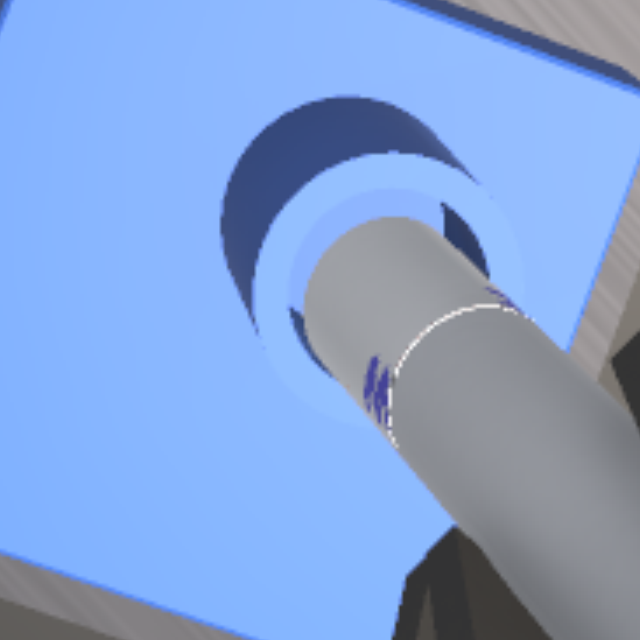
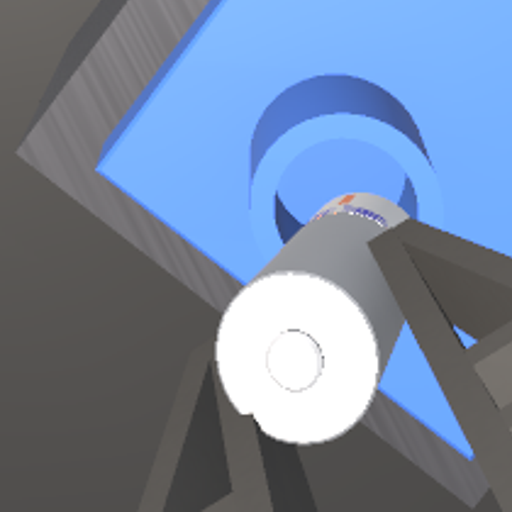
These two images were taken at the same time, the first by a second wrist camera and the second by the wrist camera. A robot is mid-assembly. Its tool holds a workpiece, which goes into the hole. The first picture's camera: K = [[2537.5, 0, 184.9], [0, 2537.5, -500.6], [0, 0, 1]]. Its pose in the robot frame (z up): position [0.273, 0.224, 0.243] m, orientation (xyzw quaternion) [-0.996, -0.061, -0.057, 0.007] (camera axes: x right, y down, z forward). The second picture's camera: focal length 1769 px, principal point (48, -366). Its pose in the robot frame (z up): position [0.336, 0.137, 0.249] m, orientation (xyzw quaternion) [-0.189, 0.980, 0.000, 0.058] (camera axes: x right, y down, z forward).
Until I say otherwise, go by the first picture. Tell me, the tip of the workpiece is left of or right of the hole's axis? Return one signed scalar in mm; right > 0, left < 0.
-1.7
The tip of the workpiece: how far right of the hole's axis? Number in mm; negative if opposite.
-1.7
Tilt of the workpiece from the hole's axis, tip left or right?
left
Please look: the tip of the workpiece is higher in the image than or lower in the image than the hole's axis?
higher
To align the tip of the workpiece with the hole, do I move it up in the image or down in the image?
down
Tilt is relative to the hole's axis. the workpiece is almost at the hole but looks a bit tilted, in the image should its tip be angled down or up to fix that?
its tip should be angled down.
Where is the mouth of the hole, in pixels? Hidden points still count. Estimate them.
(389, 290)
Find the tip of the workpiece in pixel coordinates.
(381, 297)
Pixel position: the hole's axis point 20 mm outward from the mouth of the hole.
(459, 399)
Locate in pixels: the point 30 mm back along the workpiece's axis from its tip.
(610, 541)
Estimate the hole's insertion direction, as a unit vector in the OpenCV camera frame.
[-0.12, 0.01, 0.99]
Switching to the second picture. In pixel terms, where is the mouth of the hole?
(345, 210)
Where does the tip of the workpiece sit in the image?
(364, 254)
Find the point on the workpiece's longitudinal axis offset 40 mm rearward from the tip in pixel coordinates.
(304, 345)
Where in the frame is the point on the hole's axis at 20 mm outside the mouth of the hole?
(359, 285)
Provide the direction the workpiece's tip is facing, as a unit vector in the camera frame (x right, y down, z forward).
[0.27, 0.18, 0.95]
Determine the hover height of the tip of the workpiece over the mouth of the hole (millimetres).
6.2 mm
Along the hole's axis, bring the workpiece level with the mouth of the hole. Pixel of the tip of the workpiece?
(359, 232)
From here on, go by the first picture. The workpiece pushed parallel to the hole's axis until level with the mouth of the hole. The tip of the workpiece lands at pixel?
(362, 267)
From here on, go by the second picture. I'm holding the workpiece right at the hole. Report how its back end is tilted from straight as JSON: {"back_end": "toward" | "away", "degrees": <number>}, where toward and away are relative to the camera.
{"back_end": "toward", "degrees": 11}
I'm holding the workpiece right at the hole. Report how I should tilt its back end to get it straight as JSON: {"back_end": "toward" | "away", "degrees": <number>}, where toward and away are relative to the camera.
{"back_end": "away", "degrees": 11}
